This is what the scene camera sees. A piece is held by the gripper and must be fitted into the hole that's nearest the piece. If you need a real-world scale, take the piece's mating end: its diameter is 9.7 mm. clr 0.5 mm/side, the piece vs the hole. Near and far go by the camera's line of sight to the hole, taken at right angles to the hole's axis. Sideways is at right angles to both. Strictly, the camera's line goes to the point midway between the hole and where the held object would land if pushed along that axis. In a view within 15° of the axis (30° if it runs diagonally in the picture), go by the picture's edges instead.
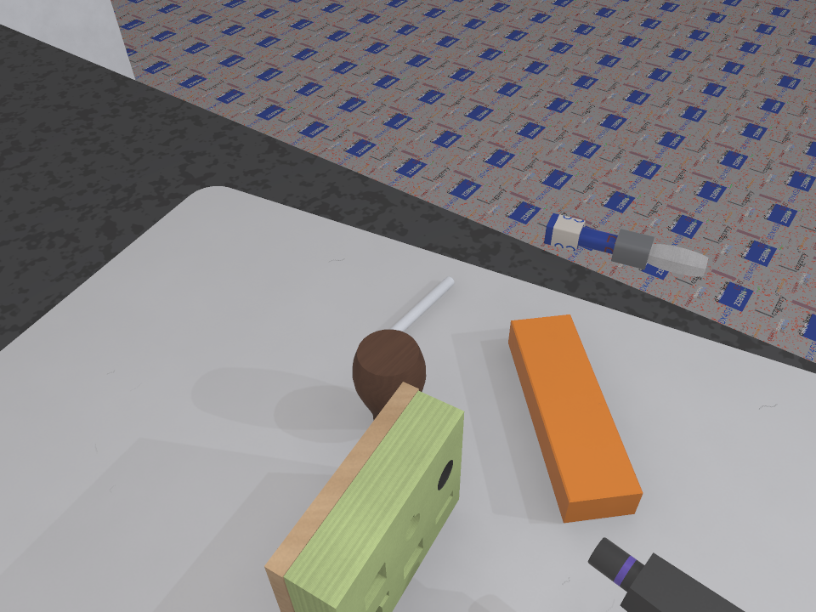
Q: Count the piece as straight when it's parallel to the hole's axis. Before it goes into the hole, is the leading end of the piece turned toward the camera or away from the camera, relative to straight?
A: away
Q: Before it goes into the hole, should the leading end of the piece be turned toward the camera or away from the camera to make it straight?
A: toward
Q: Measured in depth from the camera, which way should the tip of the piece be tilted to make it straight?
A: Toward the camera
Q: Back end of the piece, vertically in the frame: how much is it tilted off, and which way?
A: 10°, down
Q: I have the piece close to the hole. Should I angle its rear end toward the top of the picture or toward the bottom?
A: Top
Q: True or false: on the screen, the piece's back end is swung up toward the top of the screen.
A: False
